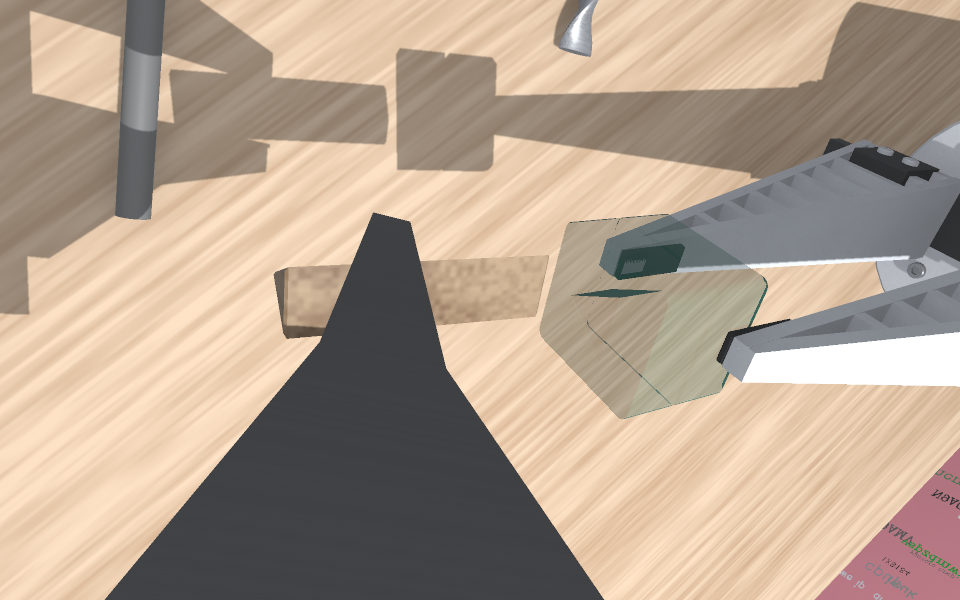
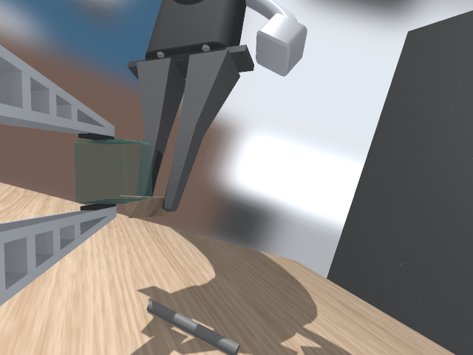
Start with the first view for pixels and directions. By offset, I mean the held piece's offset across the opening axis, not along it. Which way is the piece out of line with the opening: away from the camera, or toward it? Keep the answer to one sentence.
It is out of line away from the camera.

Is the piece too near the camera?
No

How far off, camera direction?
13 mm too far from the camera.

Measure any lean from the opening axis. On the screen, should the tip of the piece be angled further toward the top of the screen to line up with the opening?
Yes

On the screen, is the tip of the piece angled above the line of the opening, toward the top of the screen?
No

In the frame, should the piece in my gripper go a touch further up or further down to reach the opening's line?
down

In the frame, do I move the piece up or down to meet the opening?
down

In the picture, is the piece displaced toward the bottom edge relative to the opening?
No

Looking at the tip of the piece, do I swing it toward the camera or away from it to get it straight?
Away

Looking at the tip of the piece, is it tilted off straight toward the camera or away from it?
Toward

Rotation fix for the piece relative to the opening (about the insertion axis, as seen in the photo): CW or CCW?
CW

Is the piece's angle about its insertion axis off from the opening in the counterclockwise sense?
Yes.

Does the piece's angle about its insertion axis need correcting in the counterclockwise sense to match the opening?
No.
